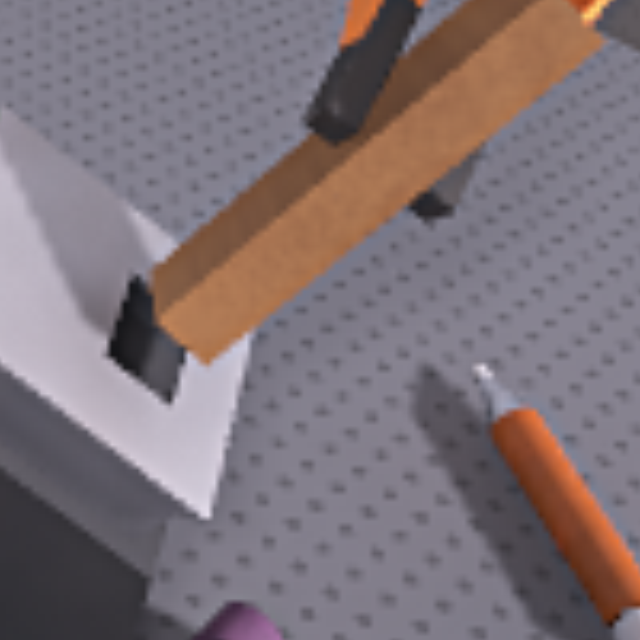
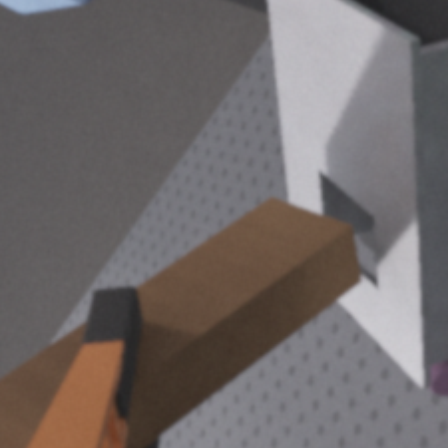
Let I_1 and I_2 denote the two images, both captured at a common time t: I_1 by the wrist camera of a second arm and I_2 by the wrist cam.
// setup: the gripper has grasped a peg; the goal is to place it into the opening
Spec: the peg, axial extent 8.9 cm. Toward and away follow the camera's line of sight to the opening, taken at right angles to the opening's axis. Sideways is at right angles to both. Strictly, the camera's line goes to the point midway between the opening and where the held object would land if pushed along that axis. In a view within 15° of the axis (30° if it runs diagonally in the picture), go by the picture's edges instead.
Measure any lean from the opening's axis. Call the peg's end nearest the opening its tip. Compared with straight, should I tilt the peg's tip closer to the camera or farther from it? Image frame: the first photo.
Farther from the camera.
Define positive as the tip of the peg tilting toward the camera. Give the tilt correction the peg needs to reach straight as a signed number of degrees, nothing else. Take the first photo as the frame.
-22
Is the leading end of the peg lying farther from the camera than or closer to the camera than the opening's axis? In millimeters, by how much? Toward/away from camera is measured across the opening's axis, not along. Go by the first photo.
0.2 mm farther
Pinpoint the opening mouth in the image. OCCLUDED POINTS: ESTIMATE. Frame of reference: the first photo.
(151, 337)
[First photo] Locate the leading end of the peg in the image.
(176, 318)
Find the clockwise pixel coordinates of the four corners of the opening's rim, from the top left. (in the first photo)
(133, 271), (196, 320), (171, 406), (104, 355)
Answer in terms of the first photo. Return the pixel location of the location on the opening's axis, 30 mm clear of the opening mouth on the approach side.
(255, 257)
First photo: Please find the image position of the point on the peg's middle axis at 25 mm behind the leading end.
(275, 235)
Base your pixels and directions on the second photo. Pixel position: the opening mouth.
(347, 228)
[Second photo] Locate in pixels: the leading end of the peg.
(316, 238)
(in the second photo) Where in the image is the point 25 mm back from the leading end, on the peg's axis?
(229, 300)
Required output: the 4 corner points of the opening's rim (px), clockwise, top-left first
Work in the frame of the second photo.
(318, 168), (374, 217), (378, 291), (324, 238)
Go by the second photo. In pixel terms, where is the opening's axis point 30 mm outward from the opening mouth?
(214, 268)
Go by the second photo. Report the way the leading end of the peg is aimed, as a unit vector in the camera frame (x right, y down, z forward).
[0.69, -0.53, 0.50]
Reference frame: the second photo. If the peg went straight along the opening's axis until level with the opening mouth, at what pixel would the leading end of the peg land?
(348, 228)
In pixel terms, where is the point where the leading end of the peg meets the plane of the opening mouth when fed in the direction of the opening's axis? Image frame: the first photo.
(152, 336)
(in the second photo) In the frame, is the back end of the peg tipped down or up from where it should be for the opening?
down
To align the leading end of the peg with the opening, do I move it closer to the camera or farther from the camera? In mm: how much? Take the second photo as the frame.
0.1 mm farther
